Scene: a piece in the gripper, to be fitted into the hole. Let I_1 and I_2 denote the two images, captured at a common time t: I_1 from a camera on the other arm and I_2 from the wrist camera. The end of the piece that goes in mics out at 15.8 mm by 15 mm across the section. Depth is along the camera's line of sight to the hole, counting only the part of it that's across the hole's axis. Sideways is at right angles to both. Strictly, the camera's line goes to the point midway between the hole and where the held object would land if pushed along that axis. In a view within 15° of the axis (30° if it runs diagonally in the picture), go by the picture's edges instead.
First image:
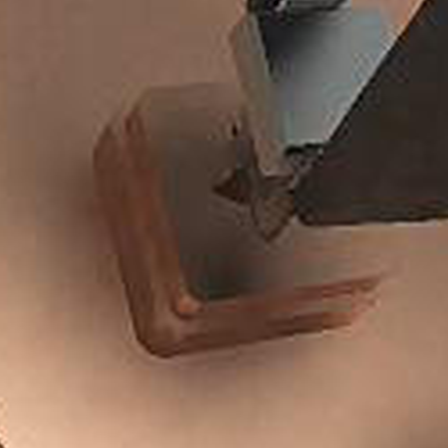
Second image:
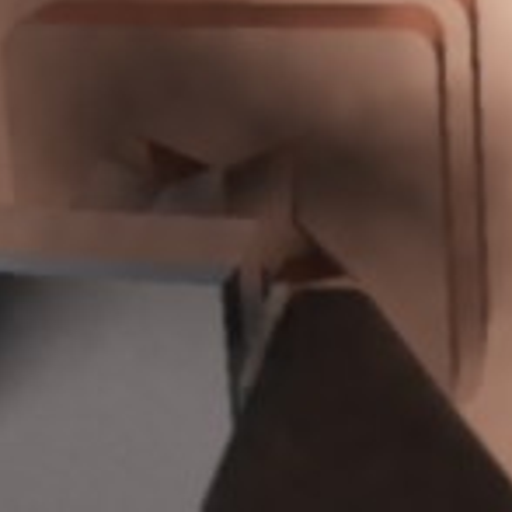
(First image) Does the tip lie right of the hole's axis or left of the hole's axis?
left
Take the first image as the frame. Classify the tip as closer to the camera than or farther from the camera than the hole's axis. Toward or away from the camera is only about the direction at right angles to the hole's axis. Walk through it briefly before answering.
The first image: tip at (266, 152), hole at (271, 180)
The second image: tip at (169, 239), hole at (225, 242)
Let g be the gap along the axis, d the offset away from the first image's camera, and s the offset to the right in the first image
s ≈ -3.2 mm
In the first image it looks 2.7 mm out along the axis: 0.51 g + 0.86 d + 0.01 s = 2.7
In the second image it looks 1.9 mm out along the axis: 0.43 g - 0.34 d - 0.84 s = 1.9
Solving: g = 0.5 mm, d = 2.9 mm
Final answer: farther
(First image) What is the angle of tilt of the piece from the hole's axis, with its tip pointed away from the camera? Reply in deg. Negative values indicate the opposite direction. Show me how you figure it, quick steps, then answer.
If it were straight, the piece would be seen about 32° from end-on
It's seen about 30° from end-on
Its rear end leans 32 - 30 = 2° closer to the camera, so its tip points farther from the camera
Final answer: 2
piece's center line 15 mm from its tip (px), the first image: (301, 113)
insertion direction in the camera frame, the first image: [-0.35, 0.41, 0.84]
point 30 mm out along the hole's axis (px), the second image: (127, 422)
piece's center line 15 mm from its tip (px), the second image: (126, 321)
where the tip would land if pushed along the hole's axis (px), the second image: (170, 237)
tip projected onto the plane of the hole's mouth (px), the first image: (265, 153)
